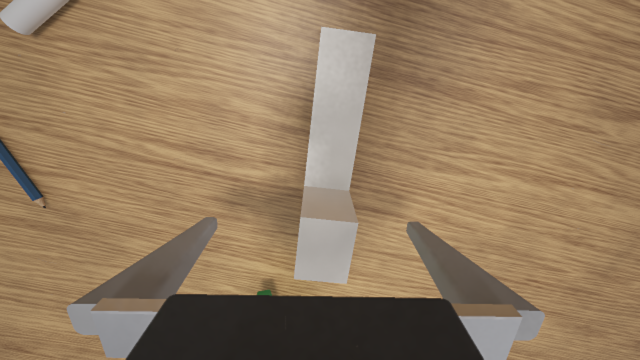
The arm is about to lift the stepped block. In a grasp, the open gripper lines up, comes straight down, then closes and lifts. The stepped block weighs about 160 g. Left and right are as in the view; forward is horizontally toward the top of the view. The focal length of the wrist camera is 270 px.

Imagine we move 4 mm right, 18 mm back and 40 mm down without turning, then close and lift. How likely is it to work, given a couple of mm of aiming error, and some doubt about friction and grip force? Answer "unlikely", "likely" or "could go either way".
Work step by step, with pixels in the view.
Open fingertips: [245, 216] and [393, 220]
Their height above the table: 46 mm
Way in: clear.
The fingers overlap it by 21 mm from their tips.
Width at the pads: 38 mm
Once gripped, the pads press on it about 5° from head-on.
Weight: about 160 g
Center of mass: [327, 192], 12 mm horizontally from the middle of where it's gripped
The pads can hold that.
Answer: likely

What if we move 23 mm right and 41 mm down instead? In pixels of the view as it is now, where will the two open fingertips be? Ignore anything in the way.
[269, 193] and [420, 196]

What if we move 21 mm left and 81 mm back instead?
[202, 330] and [362, 332]

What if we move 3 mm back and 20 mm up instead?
[204, 247] and [418, 251]

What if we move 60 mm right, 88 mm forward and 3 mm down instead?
[325, 50] and [553, 58]

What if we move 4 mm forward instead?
[216, 215] and [407, 220]

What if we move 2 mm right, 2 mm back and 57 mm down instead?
[246, 187] and [386, 191]

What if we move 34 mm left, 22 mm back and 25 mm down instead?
[183, 232] and [341, 236]

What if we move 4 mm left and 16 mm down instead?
[219, 210] and [392, 214]
